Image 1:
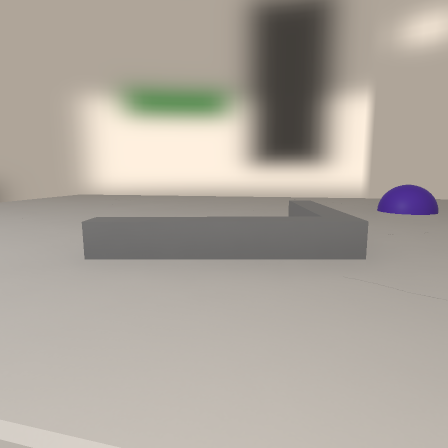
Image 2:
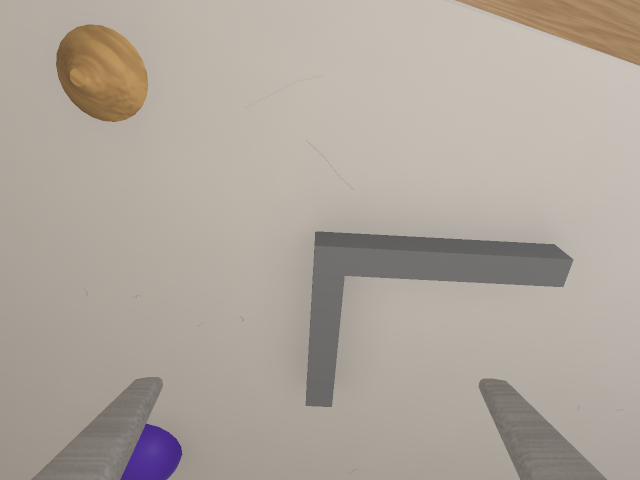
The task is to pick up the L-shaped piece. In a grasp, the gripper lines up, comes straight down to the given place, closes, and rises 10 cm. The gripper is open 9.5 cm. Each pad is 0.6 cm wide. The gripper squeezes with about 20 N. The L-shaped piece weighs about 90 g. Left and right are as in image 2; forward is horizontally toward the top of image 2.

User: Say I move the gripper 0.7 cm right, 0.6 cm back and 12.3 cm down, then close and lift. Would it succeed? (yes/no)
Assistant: no

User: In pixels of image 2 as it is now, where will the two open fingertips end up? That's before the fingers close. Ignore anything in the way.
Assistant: (252, 233) and (412, 233)

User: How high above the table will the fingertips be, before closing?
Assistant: 1.0 cm
